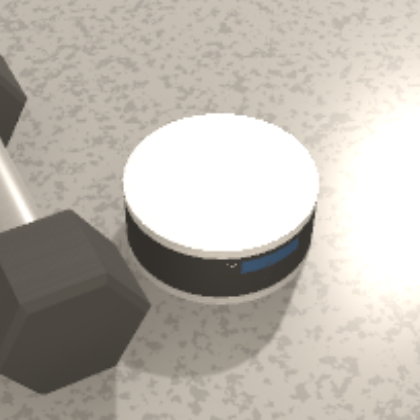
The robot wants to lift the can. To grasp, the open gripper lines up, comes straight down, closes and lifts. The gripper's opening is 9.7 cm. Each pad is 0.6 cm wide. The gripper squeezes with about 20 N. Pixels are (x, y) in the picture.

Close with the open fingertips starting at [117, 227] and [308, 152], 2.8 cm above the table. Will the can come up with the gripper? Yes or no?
Yes
